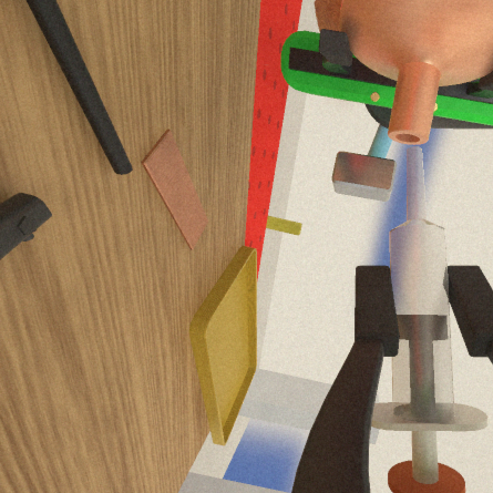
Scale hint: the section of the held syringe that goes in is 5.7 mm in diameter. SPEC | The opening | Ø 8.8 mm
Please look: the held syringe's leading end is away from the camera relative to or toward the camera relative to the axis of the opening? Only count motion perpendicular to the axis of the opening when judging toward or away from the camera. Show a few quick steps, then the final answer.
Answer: Tip at (414, 150), opening at (407, 138)
Gap along the axis ≈ 9.8 mm
Pushed straight in, it lands at (420, 116)
Its miss has a component of 22.8 px toward the camera
Scale that way ≈ 1.12 px/mm
Offset = 22.8 / 1.12 = 20.4 mm
Final answer: toward
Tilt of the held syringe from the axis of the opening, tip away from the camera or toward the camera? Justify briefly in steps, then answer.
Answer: If it were straight, the held syringe would be seen about 74° from end-on
It's seen about 62° from end-on
Its rear end leans 74 - 62 = 12° toward the camera, so its tip points away from the camera
Final answer: away
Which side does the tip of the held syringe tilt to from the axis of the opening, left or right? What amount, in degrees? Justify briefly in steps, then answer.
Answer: Tip at (414, 150)
50 mm back along its center line: (420, 323)
If it were straight, that would be at (383, 314)
The difference has a component of 35.0 px right
At about 3.55 px/mm, that's 35.0 / 3.55 = 9.9 mm
Its rear end leans asin(9.9 / 50) = 11° that way, so its tip points left
Final answer: left, 11°
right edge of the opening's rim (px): (419, 140)
